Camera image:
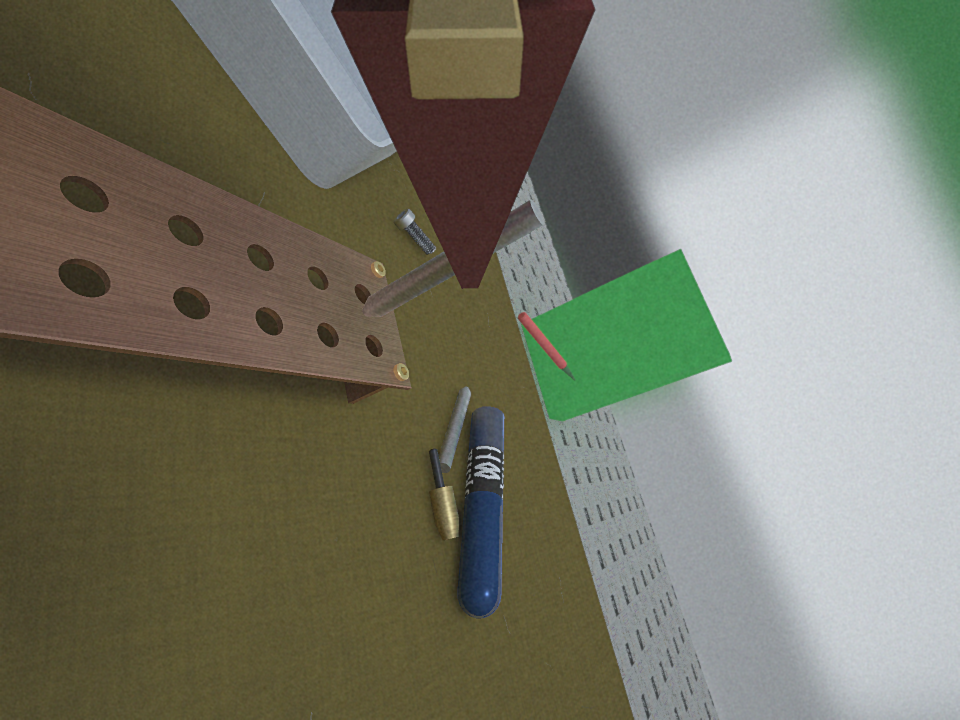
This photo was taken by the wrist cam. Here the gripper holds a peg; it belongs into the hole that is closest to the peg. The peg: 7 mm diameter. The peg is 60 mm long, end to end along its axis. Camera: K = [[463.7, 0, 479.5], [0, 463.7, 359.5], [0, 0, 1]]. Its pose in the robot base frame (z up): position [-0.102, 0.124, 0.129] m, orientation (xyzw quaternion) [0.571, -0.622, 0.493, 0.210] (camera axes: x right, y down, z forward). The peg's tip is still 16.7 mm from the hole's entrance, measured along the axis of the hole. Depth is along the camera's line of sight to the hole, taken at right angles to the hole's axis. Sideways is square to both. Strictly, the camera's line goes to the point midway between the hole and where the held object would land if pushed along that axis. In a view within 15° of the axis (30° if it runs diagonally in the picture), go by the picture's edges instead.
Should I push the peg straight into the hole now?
Yes. It's lined up and straight, so push it straight in.

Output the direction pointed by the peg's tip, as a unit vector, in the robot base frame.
[0.00, 0.00, -1.00]

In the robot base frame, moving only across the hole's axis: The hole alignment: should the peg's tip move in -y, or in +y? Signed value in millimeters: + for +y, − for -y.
+0.1

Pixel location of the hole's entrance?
(328, 335)

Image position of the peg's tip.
(365, 312)

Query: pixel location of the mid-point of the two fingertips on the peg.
(469, 263)

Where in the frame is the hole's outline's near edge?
(320, 339)

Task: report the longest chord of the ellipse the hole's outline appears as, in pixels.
28

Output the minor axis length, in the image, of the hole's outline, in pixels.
18

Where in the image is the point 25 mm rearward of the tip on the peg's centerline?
(429, 274)

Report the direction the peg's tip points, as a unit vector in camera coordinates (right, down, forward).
[-0.82, 0.37, 0.42]

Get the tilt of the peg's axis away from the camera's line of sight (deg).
55

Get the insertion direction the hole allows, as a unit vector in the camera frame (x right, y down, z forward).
[-0.82, 0.37, 0.43]

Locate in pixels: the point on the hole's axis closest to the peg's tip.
(365, 313)

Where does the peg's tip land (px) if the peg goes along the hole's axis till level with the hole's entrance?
(328, 333)

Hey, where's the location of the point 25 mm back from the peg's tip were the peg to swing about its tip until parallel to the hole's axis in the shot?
(429, 275)
